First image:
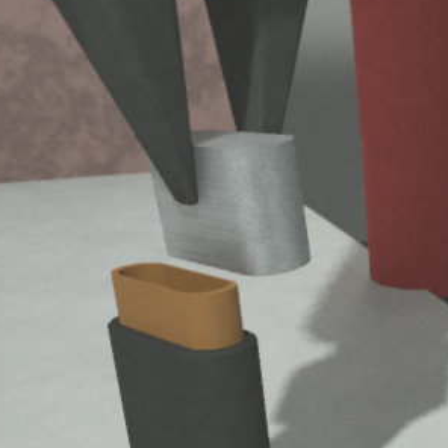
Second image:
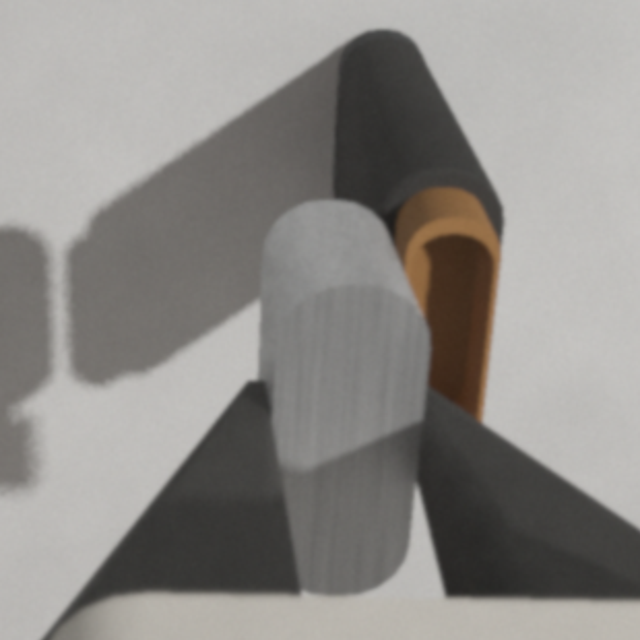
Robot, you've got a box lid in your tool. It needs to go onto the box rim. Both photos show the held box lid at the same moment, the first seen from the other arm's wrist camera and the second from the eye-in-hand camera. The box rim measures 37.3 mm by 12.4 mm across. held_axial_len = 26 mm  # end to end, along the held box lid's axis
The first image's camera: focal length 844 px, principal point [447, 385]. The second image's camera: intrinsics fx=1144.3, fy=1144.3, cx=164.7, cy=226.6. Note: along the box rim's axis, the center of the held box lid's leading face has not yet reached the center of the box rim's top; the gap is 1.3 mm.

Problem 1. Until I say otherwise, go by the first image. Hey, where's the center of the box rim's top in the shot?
[171, 277]

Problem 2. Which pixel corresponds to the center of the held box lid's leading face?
[237, 256]

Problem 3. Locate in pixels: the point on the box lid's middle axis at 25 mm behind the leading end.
[217, 144]

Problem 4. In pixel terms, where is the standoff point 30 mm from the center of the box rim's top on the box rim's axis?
[149, 132]

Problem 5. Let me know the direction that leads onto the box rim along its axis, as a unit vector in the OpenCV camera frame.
[0.03, 0.93, 0.38]

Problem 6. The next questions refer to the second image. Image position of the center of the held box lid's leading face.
[321, 343]

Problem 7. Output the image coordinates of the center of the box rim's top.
[445, 345]

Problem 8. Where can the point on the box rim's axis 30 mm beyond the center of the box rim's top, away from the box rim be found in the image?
[484, 470]

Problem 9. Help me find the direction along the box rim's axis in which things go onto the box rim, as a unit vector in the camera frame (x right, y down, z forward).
[0.08, -0.37, 0.92]

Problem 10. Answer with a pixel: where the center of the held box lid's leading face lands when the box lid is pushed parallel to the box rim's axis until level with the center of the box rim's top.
[320, 338]

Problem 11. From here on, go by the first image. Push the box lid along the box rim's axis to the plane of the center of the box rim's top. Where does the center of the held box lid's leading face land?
[237, 262]

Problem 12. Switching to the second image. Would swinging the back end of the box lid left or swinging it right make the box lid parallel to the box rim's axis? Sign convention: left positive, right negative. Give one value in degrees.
3

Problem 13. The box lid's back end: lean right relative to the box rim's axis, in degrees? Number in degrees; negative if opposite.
3

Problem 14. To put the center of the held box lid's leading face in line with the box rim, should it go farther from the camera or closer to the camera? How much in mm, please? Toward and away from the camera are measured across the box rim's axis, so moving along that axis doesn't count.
Farther, 4.4 mm

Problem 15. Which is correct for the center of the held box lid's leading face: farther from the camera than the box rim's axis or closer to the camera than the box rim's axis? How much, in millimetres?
Closer, 4.4 mm
